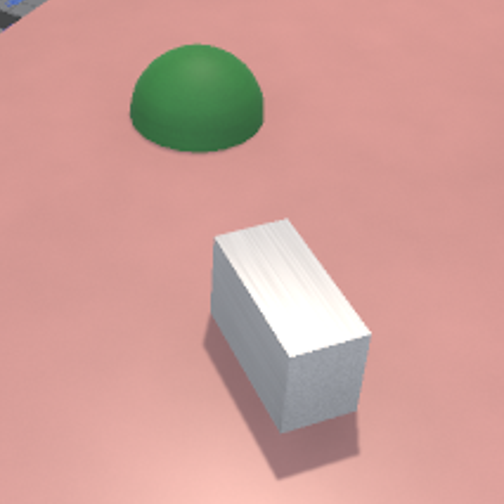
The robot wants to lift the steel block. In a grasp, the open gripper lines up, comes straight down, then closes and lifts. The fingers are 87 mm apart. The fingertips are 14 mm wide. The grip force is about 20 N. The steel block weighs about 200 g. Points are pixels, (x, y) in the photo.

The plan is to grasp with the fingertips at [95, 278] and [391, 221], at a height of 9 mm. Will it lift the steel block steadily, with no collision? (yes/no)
no
